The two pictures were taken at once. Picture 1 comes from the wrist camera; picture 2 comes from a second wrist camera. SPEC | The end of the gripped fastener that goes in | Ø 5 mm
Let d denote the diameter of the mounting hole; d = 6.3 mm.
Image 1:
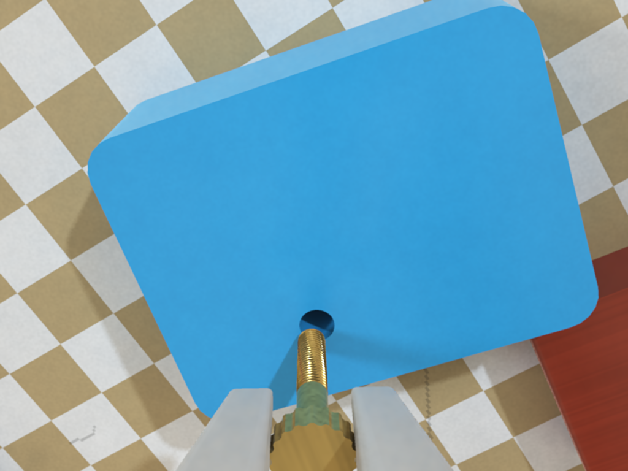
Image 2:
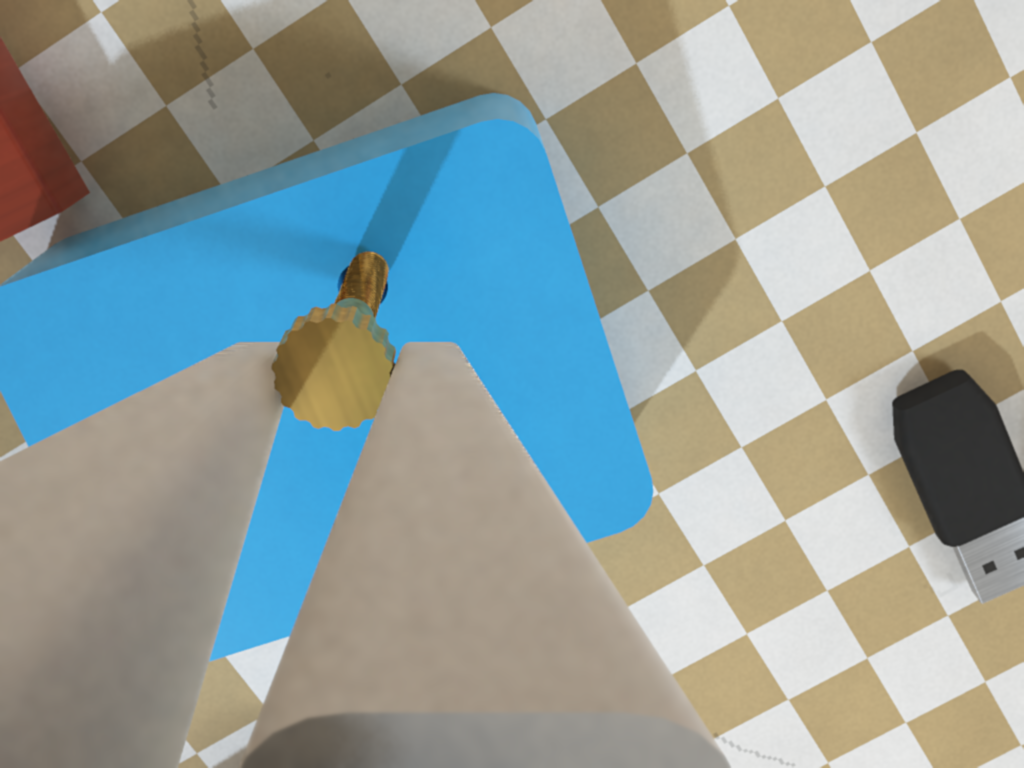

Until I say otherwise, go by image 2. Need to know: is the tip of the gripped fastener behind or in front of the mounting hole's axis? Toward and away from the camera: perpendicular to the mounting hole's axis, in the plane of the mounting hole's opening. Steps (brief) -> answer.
Image 2: leading end at [369, 269], mounting hole at [362, 286]
Image 1: leading end at [311, 340], mounting hole at [316, 325]
Let g be the gap along the axis, d the offset away from image 2's camera, and s the offset to the right in image 2
s ≈ 0.2 mm
In image 2 it looks -2.2 mm out along the axis: 0.27 g + 0.96 d = -2.2
In image 1 it looks 2.7 mm out along the axis: 0.49 g - 0.84 d - 0.24 s = 2.7
Solving: g = 1.1 mm, d = -2.6 mm
Final answer: In front
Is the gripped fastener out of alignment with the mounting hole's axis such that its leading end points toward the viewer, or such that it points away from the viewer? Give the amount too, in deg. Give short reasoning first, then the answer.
If it were straight, the gripped fastener would be seen about 15° from end-on
It's seen about 18° from end-on
Its tail end leans 18 - 15 = 3° away from the viewer, so its leading end points toward the viewer
Final answer: Toward, 3°
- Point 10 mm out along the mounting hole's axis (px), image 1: [315, 354]
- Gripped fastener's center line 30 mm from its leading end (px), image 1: [312, 438]
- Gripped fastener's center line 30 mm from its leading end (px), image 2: [339, 356]
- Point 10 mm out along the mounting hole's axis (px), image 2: [356, 308]
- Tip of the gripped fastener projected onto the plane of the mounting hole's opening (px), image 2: [369, 267]
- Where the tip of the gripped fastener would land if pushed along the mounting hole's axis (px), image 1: [311, 337]
